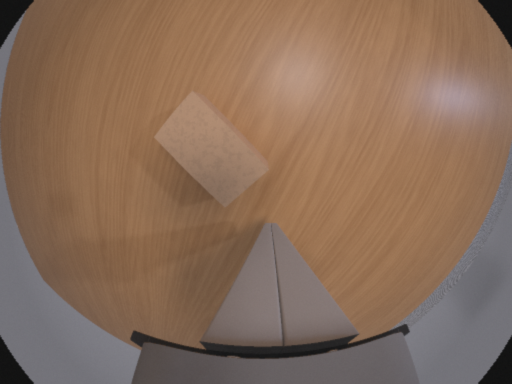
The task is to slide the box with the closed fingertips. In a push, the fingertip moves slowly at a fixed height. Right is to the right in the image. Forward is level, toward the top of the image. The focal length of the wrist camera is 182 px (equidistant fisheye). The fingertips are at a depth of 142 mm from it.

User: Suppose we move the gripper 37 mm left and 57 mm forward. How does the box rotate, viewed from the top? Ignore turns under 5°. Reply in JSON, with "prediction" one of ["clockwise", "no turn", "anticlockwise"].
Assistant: {"prediction": "no turn"}
